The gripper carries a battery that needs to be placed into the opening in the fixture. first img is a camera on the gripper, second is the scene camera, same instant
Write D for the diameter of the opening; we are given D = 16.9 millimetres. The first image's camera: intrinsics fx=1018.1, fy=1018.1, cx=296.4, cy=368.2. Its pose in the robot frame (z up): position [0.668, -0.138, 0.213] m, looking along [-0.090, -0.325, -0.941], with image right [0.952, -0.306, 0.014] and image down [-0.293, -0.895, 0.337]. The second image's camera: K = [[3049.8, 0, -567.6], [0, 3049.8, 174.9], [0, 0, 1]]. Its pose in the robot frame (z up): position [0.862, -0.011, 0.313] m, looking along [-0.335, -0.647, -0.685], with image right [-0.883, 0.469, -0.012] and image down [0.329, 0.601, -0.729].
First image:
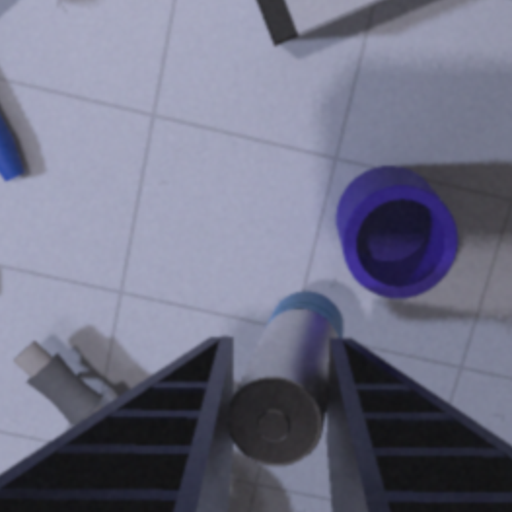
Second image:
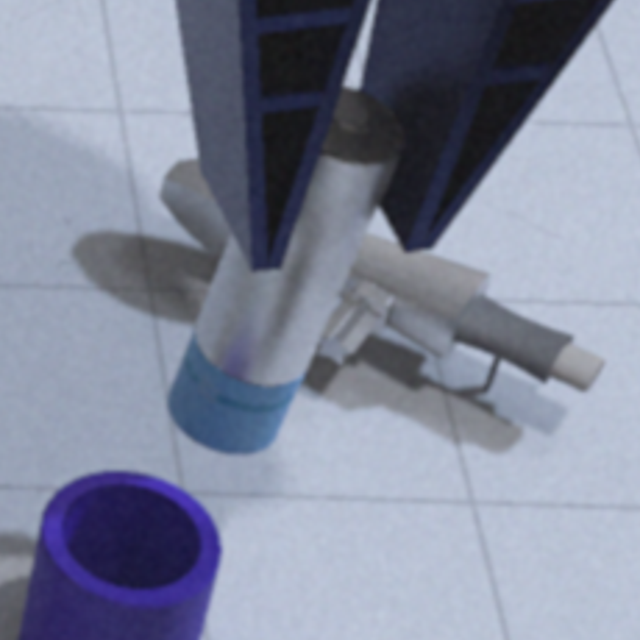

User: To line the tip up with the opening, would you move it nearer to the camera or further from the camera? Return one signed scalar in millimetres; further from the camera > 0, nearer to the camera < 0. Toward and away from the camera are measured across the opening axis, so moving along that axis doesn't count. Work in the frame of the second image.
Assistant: -23

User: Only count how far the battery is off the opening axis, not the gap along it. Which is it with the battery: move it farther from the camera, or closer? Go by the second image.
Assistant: Move it closer to the camera, 23 mm.

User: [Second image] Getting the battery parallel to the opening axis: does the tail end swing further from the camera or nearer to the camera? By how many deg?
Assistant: Nearer, 3 degrees

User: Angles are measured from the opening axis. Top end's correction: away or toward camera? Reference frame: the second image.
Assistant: toward

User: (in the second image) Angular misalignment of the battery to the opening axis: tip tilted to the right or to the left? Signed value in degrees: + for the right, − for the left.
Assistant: -6

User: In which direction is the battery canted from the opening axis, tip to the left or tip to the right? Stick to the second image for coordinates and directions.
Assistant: Left

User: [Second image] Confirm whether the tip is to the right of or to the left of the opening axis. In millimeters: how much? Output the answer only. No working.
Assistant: Right, 7 mm
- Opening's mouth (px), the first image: (400, 243)
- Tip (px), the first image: (307, 326)
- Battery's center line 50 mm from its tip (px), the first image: (274, 423)
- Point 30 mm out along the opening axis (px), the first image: (421, 284)
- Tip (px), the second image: (222, 415)
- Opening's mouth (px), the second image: (131, 535)
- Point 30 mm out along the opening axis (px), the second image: (168, 367)
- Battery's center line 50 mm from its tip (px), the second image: (345, 121)
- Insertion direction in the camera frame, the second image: [0.01, 0.73, 0.68]
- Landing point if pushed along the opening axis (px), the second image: (221, 420)
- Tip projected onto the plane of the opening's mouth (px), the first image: (307, 325)
